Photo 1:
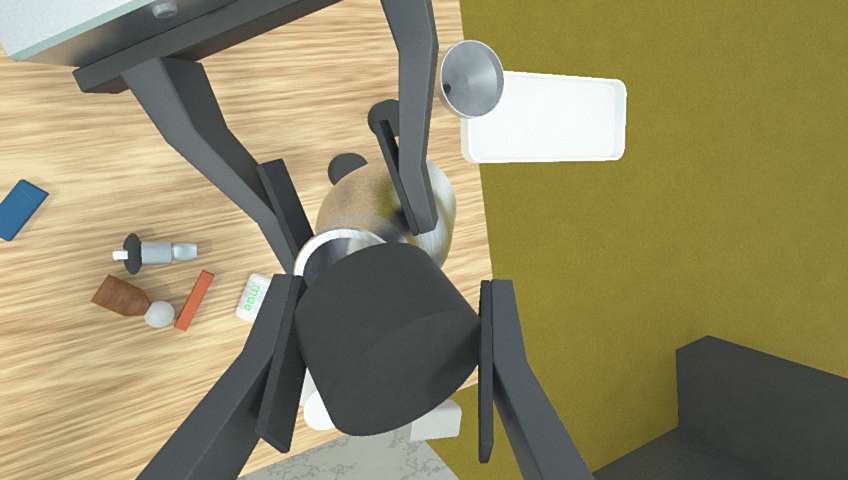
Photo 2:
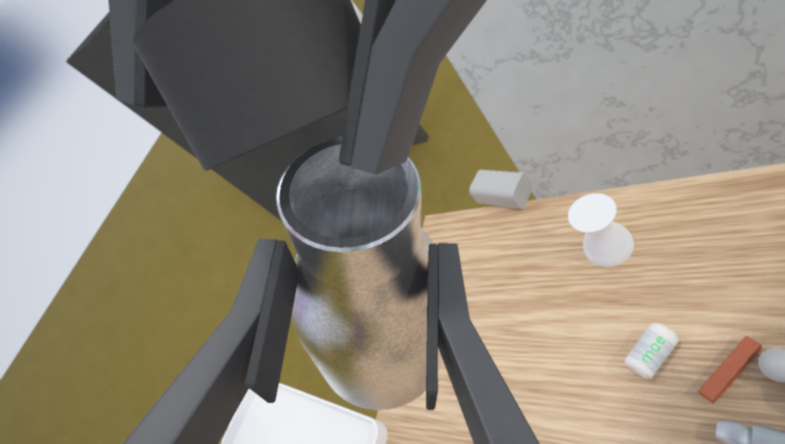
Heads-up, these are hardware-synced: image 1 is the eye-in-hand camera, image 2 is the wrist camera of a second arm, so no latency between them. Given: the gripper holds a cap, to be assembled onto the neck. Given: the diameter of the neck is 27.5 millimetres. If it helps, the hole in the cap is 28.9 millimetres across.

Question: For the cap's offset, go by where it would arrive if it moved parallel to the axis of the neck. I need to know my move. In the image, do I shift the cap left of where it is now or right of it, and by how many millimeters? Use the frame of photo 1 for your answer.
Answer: Left of it, 8 mm

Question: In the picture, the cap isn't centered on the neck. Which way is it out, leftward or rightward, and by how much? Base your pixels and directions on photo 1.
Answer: Rightward, 8 mm

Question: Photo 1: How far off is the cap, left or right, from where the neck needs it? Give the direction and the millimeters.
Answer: 8 mm right

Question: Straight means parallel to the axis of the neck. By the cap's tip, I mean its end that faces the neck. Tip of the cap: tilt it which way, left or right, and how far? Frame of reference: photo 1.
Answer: 34° to the right

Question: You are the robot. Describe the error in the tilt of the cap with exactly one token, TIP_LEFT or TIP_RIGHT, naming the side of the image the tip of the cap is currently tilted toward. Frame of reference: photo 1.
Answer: TIP_LEFT

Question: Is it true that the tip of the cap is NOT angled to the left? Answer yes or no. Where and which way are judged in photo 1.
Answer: no

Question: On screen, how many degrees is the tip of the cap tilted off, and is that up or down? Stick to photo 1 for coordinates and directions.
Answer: 24°, up

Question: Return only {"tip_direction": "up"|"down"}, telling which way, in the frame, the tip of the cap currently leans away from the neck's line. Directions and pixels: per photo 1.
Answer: {"tip_direction": "up"}

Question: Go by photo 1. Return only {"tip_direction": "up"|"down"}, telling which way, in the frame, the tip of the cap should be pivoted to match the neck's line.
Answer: {"tip_direction": "down"}
